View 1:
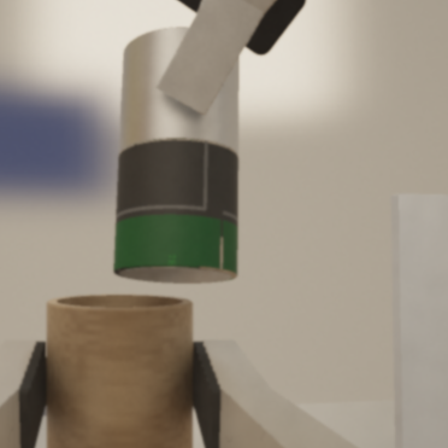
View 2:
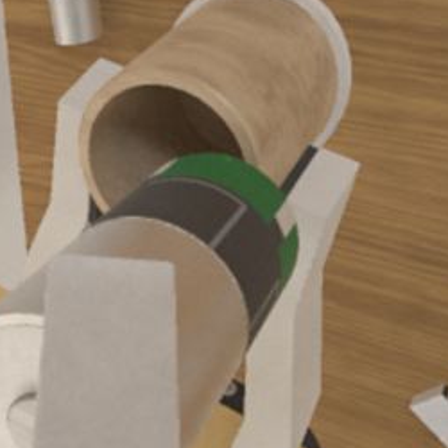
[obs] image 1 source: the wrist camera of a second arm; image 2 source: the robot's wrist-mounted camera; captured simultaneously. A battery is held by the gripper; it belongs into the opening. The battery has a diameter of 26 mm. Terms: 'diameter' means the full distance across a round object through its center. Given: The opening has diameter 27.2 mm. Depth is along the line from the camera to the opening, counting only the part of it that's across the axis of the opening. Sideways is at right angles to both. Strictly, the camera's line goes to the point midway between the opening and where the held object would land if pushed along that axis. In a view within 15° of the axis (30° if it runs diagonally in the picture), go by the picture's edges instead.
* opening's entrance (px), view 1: (119, 300)
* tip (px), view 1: (174, 276)
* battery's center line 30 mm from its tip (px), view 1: (178, 139)
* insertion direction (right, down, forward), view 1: [0.00, 1.00, 0.00]
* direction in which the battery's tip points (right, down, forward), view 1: [-0.04, 0.98, -0.19]
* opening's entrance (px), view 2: (163, 172)
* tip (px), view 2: (210, 239)
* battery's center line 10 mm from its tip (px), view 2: (187, 266)
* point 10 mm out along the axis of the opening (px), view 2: (132, 204)
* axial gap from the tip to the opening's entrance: 5 mm
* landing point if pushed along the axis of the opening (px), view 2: (225, 221)
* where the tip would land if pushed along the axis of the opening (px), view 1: (174, 302)

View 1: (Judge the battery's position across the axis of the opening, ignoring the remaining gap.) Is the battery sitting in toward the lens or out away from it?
in

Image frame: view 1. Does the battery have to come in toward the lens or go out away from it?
out

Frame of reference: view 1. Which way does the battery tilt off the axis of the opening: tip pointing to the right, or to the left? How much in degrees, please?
left, 2.0°

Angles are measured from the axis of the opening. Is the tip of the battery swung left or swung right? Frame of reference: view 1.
It's swung left.

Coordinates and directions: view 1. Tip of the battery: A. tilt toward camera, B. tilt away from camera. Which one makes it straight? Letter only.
B

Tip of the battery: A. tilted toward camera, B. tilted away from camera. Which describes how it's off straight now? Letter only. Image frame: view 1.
A
